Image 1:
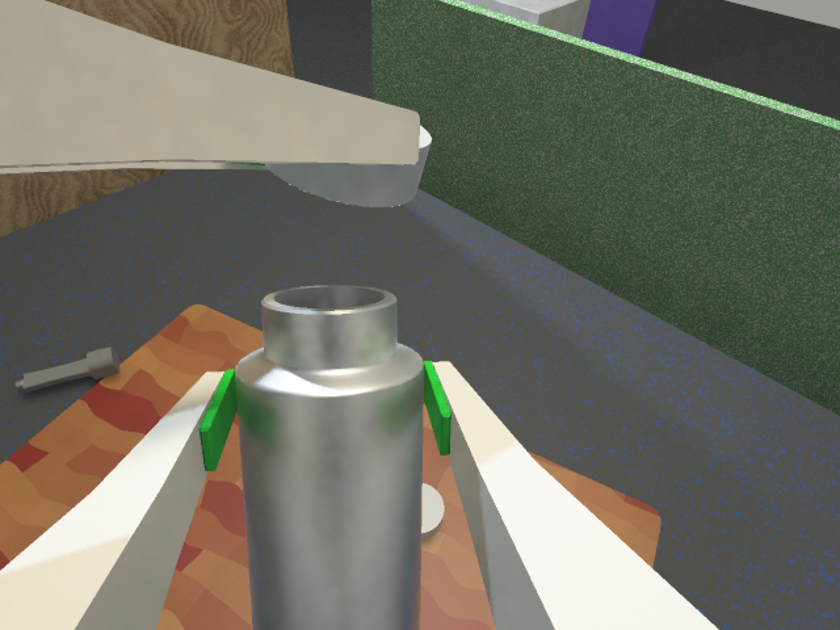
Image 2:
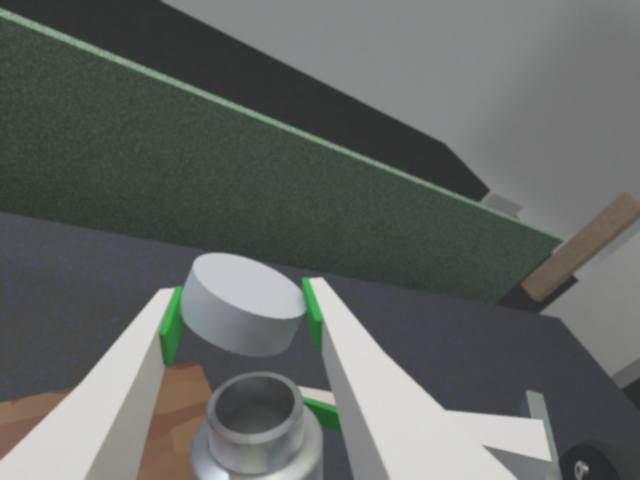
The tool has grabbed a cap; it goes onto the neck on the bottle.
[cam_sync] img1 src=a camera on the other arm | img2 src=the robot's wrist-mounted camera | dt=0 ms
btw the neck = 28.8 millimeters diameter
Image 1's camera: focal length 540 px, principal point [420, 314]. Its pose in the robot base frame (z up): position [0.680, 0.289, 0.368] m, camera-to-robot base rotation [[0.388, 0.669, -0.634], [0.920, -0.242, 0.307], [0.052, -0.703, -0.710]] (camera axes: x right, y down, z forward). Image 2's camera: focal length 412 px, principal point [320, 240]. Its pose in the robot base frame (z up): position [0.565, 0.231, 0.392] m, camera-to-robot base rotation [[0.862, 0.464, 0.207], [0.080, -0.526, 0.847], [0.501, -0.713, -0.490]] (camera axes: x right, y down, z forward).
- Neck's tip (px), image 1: [330, 296]
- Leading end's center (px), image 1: [341, 172]
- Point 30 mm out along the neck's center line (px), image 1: [326, 151]
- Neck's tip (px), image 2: [255, 402]
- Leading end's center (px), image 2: [236, 319]
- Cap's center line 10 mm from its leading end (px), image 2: [249, 289]
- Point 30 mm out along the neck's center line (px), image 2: [250, 315]
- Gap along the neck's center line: 26 mm
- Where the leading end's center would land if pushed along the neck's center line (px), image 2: [242, 391]
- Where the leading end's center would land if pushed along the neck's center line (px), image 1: [343, 291]
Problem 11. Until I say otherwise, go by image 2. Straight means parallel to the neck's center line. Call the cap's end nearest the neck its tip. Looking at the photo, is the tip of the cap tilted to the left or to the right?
To the left.
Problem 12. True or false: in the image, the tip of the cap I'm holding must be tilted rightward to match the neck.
True
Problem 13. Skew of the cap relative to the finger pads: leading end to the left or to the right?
Left
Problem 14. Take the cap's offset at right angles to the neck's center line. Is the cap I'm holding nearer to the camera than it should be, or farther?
It's farther than it should be.
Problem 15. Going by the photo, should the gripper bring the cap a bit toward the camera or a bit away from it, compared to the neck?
A bit toward the camera, 6 mm.
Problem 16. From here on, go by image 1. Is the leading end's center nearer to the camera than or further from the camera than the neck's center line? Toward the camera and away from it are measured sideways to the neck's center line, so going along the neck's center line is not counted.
Further
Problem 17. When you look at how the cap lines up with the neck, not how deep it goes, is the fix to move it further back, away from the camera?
No
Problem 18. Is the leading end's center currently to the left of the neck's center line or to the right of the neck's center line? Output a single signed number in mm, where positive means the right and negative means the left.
3
